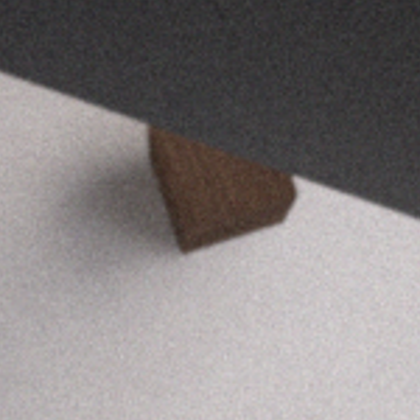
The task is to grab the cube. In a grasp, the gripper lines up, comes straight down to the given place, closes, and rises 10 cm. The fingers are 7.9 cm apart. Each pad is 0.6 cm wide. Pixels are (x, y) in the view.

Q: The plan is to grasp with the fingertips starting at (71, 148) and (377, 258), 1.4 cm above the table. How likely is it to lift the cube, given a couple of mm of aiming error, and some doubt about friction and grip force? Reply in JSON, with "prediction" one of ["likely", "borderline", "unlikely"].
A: {"prediction": "borderline"}
